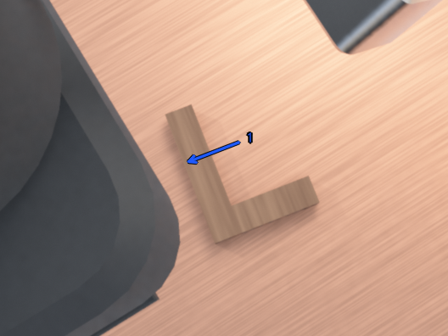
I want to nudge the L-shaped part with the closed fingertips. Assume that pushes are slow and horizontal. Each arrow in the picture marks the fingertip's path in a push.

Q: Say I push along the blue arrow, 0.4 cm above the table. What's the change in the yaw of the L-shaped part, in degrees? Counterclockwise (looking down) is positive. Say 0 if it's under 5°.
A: 22
